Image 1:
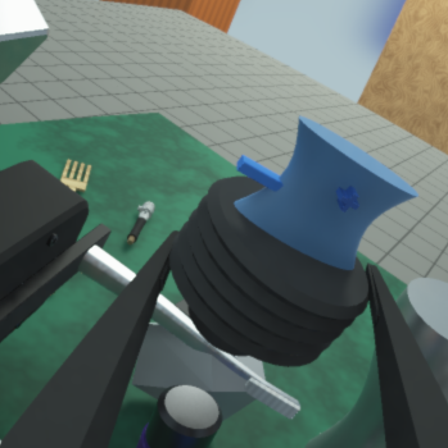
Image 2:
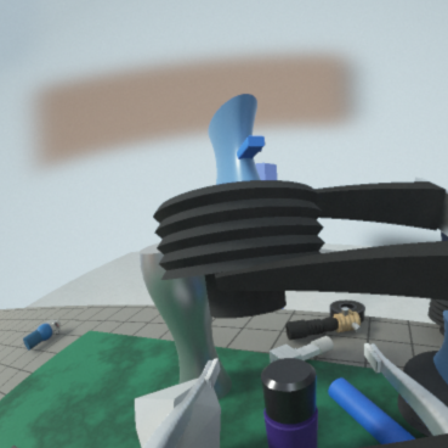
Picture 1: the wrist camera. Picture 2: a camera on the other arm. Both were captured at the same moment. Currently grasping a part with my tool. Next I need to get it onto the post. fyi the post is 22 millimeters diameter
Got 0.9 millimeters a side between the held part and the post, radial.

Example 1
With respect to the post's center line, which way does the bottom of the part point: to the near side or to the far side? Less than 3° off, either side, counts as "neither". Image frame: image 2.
Near side

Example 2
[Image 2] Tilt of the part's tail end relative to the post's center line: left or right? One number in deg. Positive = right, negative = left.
-2

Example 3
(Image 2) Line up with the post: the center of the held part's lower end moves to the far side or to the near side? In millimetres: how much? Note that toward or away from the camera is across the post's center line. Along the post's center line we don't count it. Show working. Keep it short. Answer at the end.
Image 2: bottom at x=248, y=309, post at x=288, y=369
Image 1: bottom at x=224, y=323, post at x=192, y=406
Let g be the gap along the axis, d the offset away from image 2's camera, and s the offset to the right in image 2
s ≈ -12.6 mm
In image 2 it looks 21.5 mm out along the axis: 0.83 g + 0.56 d + 0.04 s = 21.5
In image 1 it looks -2.0 mm across the axis (right is positive): 1.0 d + 0.03 s = -2.0
Solving: g = 27.6 mm, d = -1.6 mm
Final answer: 1.6 mm to the far side

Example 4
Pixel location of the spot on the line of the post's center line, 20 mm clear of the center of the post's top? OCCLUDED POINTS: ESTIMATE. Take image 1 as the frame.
x=211, y=366

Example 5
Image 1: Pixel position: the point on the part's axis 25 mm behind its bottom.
x=270, y=268

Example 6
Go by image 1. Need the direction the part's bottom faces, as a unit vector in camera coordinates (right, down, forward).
[-0.58, 0.74, 0.34]

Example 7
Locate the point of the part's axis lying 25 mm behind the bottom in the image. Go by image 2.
x=240, y=236

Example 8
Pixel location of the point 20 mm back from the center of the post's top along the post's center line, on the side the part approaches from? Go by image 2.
x=285, y=324

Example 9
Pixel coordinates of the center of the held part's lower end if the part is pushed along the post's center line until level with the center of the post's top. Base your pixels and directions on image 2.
x=256, y=375

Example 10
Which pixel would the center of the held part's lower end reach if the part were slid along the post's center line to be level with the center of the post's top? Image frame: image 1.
x=198, y=379

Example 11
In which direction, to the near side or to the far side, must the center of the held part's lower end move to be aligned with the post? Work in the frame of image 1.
Near side

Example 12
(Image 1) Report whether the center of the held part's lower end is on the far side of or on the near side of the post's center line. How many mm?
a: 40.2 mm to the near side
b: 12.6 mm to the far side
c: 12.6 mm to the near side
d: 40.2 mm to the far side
b
